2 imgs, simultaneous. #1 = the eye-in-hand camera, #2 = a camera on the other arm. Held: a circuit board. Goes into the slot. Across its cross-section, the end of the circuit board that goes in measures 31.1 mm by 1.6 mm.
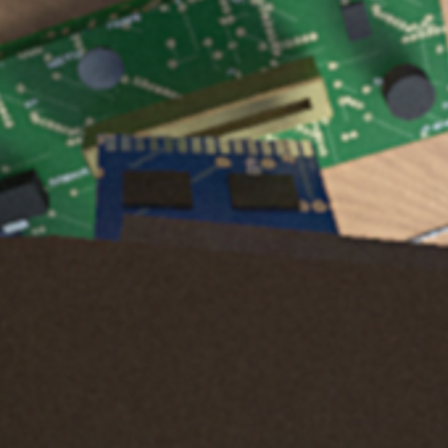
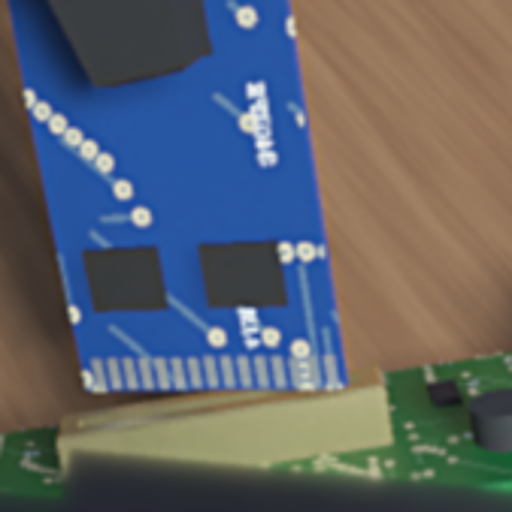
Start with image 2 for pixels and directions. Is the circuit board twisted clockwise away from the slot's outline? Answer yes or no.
Yes
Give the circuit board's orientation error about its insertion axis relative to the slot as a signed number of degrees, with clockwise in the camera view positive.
23°
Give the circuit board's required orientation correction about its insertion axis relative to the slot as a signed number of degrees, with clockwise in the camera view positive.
-23°
